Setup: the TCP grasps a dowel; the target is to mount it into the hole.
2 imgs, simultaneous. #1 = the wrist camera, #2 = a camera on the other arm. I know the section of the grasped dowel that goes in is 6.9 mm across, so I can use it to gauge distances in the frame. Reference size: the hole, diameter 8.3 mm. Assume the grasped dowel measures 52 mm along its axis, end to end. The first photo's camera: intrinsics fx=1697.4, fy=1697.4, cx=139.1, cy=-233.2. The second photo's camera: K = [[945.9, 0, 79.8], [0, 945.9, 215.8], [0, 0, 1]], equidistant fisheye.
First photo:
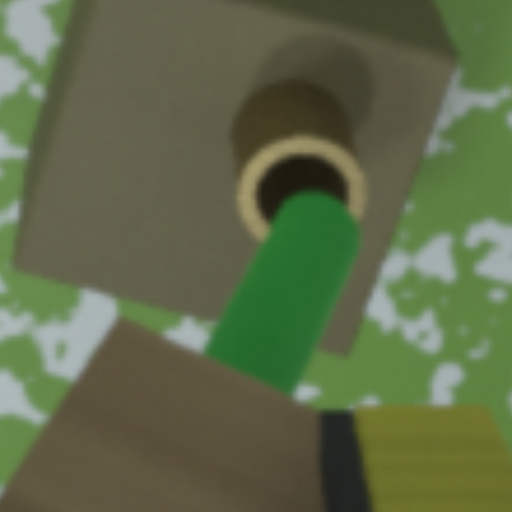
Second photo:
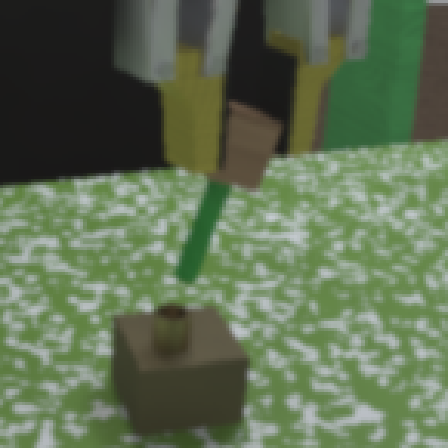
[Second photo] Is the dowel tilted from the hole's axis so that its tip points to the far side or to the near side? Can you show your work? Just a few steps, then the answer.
If it were straight, the dowel would be seen about 63° from end-on
It's seen about 74° from end-on
Its tail end leans 74 - 63 = 11° to the far side, so its tip points to the near side
Final answer: near side
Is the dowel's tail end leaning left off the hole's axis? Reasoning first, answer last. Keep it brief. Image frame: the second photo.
Tip at (183, 280)
50 mm back along its center line: (245, 115)
If it were straight, that would be at (194, 112)
The difference has a component of 52.1 px right
At about 3.7 px/mm, that's 52.1 / 3.7 = 14.1 mm
Its tail end leans asin(14.1 / 50) = 16° that way, so its tip points left
Final answer: no
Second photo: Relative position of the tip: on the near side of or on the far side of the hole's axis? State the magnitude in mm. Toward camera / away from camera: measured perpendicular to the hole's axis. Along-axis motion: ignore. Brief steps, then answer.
The second photo: tip at (183, 280), hole at (173, 312)
The first photo: tip at (321, 226), hole at (302, 195)
Let g be the gap along the axis, d the offset away from the second photo's camera, and s the offset to the right in the second photo
s ≈ 2.3 mm
In the second photo it looks 9.4 mm out along the axis: 0.87 g + 0.49 d = 9.4
In the first photo it looks 1.0 mm across the axis (right is positive): -0.72 d - 0.7 s = 1.0
Solving: g = 12.8 mm, d = -3.6 mm
Final answer: near side, 3.6 mm
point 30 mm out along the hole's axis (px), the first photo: (341, 409)
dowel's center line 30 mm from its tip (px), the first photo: (208, 452)
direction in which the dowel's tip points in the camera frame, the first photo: [0.33, -0.23, 0.91]
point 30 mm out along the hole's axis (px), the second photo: (179, 219)
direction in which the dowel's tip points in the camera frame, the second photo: [-0.32, 0.92, 0.25]
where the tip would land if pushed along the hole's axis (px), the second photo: (180, 319)
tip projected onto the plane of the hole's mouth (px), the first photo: (306, 150)
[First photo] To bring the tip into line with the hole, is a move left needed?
yes
